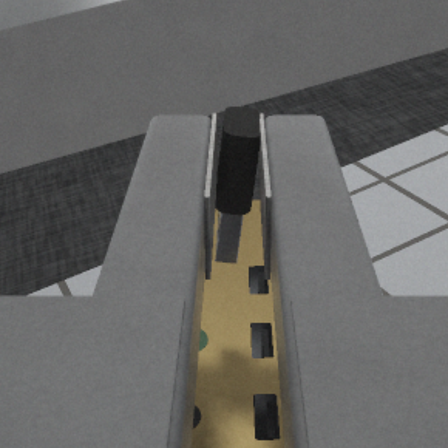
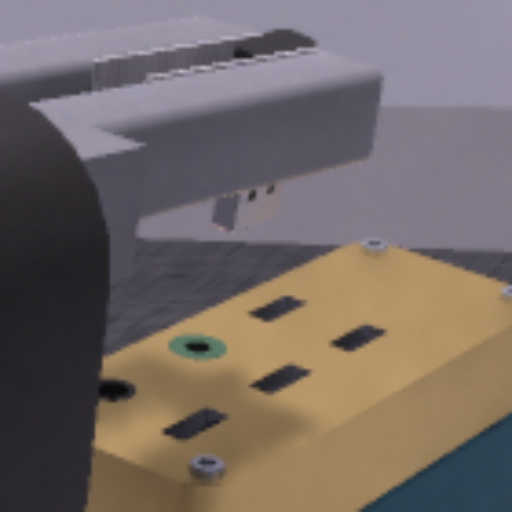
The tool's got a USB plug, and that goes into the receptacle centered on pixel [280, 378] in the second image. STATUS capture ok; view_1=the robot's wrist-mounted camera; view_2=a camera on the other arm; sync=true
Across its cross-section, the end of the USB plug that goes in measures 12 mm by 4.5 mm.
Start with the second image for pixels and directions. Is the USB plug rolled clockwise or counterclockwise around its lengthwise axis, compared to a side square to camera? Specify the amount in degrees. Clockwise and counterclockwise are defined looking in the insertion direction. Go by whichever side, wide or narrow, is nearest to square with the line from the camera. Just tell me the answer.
clockwise, 32°

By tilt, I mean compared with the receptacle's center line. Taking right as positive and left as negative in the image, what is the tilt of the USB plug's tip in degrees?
-5°

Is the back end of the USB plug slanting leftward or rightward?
It slants rightward.

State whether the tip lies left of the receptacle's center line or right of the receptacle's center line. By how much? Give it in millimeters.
left, 8 mm

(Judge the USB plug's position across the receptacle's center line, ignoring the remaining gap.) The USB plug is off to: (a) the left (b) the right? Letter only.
a

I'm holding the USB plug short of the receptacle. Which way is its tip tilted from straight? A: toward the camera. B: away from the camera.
B

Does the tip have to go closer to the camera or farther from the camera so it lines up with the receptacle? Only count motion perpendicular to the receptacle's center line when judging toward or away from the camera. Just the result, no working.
closer

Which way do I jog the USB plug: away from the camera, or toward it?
toward

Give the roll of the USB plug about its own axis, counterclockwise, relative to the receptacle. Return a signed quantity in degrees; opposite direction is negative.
-1
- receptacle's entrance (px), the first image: [261, 339]
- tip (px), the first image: [226, 247]
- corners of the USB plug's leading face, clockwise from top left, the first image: [216, 231], [236, 233], [236, 264], [214, 262]
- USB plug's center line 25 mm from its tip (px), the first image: [240, 140]
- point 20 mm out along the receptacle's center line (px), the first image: [262, 264]
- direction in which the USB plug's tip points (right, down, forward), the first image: [-0.12, 0.92, 0.38]
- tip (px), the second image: [244, 219]
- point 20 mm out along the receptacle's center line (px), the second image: [292, 265]
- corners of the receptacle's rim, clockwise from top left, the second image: [247, 385], [289, 363], [313, 372], [271, 395]
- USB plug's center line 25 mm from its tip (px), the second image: [272, 70]
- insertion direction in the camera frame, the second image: [-0.09, 0.85, 0.52]
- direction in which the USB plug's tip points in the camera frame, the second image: [-0.18, 0.80, 0.58]
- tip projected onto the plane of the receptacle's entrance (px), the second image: [231, 369]
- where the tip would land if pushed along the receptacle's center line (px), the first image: [226, 348]
